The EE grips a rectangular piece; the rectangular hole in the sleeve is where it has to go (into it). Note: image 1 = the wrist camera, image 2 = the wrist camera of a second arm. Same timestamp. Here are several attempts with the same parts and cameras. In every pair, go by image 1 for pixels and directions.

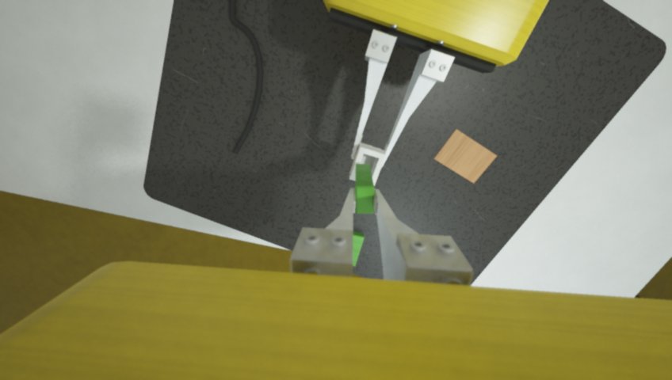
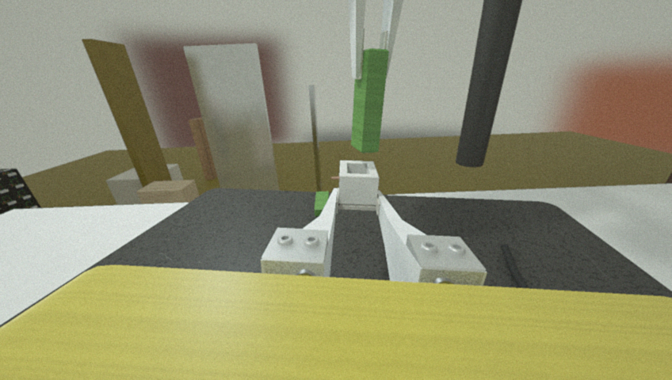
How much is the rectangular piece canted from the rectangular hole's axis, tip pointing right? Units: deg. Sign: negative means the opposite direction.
0.0
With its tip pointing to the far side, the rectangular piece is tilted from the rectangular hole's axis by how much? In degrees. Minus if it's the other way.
0.0
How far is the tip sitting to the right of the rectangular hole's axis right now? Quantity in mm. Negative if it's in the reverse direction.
-5
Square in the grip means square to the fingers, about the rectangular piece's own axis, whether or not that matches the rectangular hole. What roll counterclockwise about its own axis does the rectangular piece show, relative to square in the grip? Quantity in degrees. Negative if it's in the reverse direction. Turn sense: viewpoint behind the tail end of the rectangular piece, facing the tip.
3.4
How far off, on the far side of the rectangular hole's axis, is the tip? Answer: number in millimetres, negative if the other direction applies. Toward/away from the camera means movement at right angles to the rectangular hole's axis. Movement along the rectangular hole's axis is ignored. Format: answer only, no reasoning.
2
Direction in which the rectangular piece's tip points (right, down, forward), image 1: [0.08, -0.36, 0.93]
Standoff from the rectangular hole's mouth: 11 mm

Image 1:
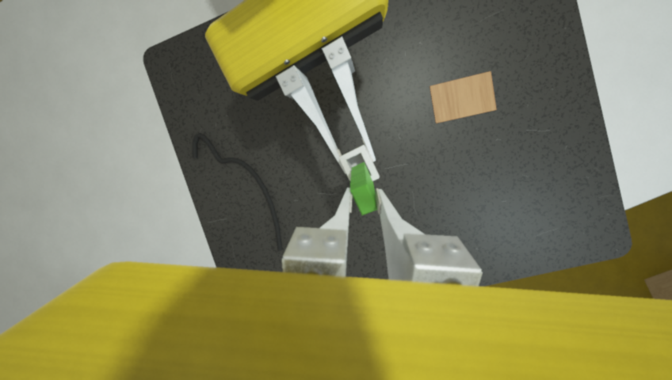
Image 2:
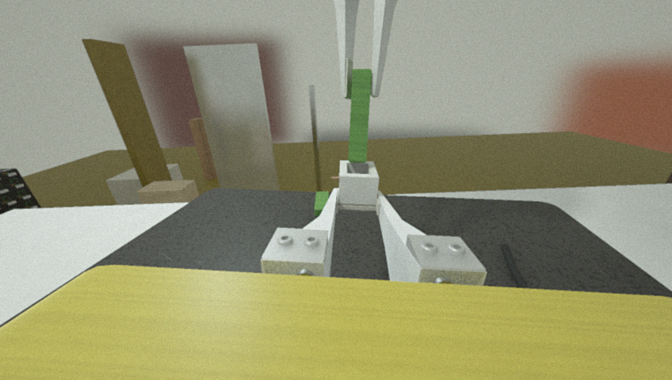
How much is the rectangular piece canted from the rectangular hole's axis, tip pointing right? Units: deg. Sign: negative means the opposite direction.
-5.9
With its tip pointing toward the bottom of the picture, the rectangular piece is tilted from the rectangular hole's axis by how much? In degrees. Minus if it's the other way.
-12.5
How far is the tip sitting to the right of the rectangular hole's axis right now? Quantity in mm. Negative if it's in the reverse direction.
3
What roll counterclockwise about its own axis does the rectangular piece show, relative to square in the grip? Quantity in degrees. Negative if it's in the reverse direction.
26.9
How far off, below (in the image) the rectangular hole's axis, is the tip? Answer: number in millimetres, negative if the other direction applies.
5
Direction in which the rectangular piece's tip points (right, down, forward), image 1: [0.08, -0.36, 0.93]
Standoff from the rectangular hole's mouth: 2 mm

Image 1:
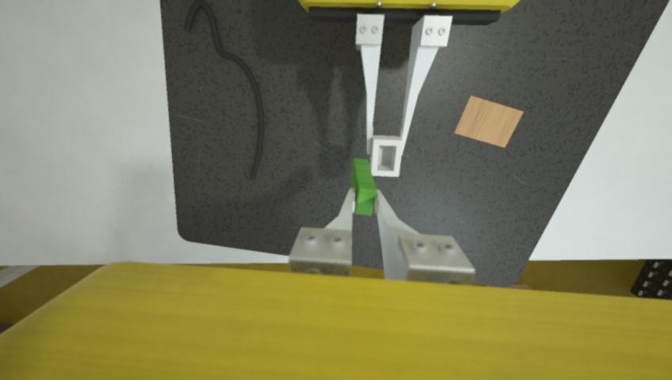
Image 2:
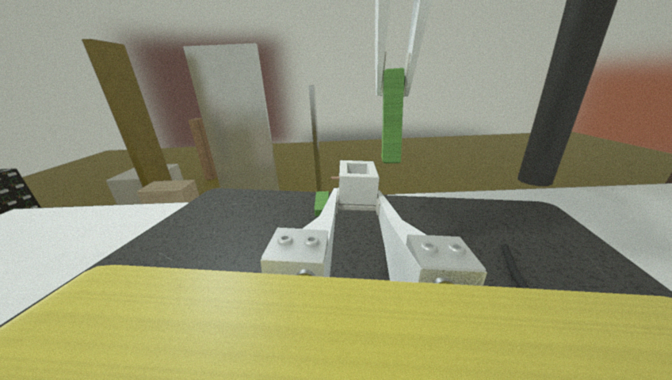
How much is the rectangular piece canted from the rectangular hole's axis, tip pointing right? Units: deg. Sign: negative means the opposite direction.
-2.2
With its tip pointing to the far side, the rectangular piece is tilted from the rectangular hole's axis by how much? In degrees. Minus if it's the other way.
-7.2
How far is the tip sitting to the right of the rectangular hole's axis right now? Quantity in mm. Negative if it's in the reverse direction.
-24
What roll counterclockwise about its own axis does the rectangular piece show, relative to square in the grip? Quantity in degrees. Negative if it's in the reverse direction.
-6.5
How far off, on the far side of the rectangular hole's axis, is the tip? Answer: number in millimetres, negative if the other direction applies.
2
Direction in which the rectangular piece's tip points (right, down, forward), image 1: [0.01, -0.46, 0.89]
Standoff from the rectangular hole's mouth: 3 mm

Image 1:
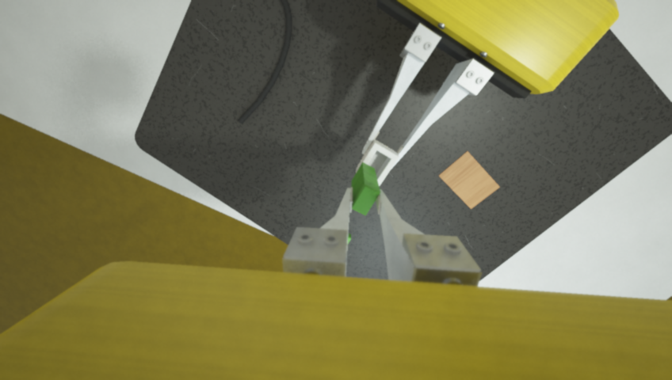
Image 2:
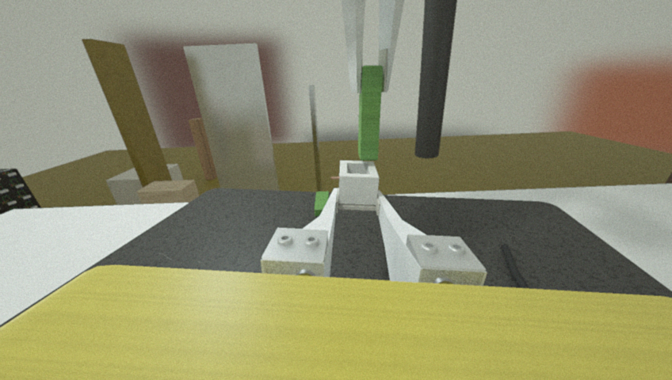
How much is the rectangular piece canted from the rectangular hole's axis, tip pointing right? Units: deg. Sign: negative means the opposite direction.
-2.2
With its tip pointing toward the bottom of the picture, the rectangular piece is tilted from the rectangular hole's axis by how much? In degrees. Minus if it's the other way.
-1.4
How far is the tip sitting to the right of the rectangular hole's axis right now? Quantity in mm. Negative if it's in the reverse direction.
-11
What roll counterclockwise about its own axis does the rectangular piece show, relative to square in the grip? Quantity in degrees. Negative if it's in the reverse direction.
-26.0
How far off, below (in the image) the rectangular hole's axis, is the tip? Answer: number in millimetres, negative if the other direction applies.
7
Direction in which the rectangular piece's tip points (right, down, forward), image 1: [0.08, -0.36, 0.93]
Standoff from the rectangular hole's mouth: 4 mm

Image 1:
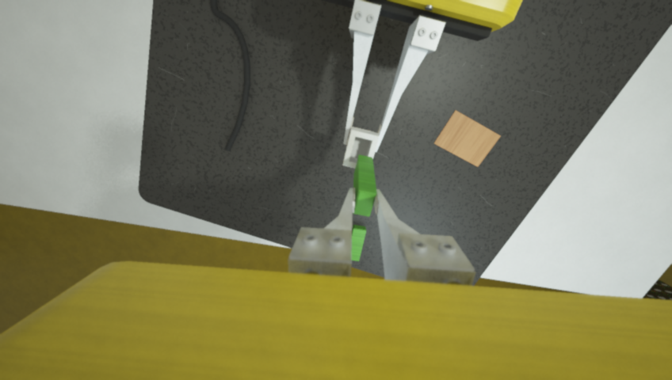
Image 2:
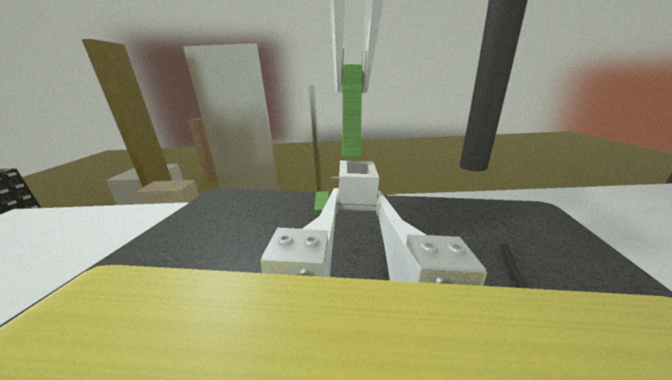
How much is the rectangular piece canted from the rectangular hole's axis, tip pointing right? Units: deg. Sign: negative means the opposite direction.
0.1
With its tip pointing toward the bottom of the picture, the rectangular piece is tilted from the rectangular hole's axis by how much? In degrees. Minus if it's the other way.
-10.6
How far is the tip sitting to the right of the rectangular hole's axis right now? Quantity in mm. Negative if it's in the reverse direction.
2
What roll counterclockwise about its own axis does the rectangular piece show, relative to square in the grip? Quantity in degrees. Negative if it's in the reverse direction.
-9.4
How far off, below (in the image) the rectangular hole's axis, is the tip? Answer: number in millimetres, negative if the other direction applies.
11
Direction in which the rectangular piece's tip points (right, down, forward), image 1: [0.08, -0.53, 0.85]
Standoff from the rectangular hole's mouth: 4 mm
